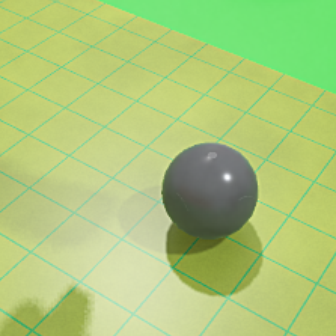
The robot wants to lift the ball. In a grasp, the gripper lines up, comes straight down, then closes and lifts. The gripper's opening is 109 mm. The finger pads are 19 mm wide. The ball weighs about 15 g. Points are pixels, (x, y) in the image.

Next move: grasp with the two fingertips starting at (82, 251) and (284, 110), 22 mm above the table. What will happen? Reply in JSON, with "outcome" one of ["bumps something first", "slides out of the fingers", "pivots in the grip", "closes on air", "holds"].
{"outcome": "holds"}
